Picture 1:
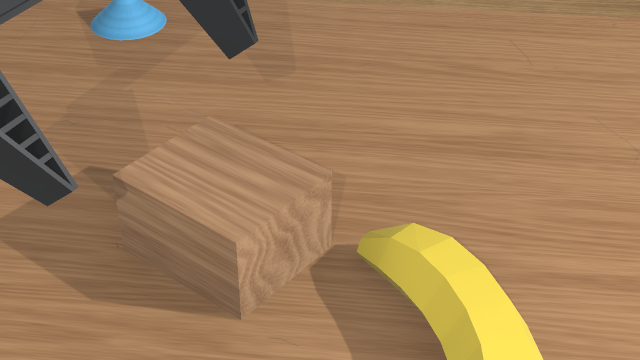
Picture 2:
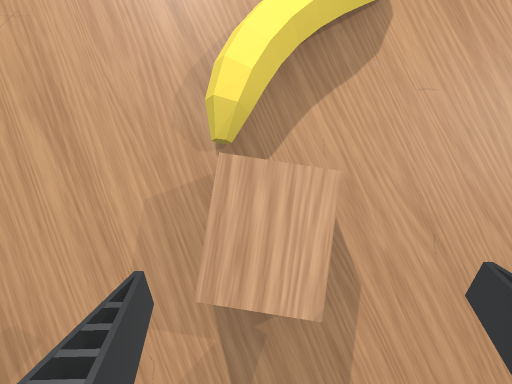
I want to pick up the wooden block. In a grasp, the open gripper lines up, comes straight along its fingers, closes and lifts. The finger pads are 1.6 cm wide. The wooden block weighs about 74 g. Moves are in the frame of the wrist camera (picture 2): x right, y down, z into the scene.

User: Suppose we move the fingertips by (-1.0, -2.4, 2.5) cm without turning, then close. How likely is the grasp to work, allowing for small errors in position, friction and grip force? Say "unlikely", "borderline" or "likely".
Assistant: borderline

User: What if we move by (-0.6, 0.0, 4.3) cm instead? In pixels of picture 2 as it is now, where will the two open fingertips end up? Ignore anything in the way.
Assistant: (169, 258) and (395, 252)
